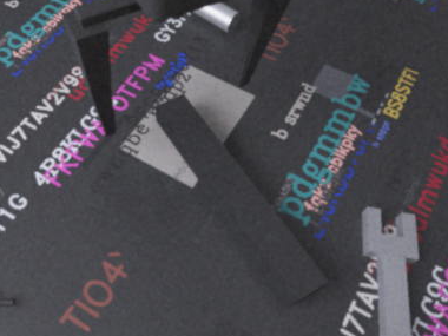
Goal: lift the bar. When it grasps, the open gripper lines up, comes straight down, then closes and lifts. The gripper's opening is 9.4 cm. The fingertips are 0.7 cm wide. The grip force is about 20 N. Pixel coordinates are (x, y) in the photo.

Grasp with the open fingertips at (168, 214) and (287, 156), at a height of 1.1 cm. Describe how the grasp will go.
It's held firmly, and lifts cleanly.
